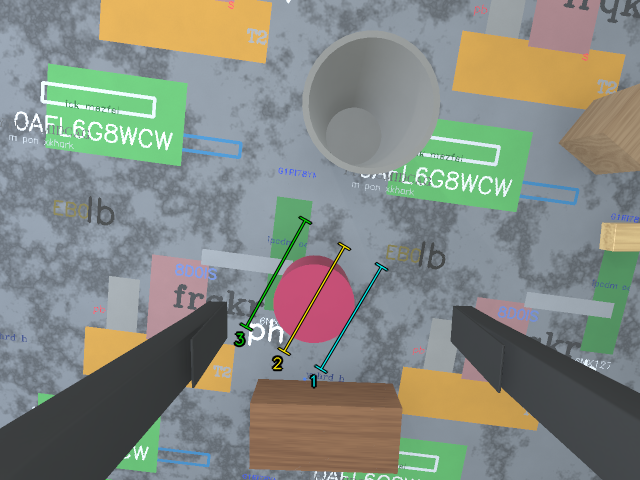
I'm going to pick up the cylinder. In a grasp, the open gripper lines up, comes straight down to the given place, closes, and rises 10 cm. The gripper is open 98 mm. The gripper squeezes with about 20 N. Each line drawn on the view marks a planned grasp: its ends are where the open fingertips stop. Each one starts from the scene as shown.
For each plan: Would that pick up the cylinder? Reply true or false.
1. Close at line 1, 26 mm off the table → false
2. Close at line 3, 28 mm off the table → false
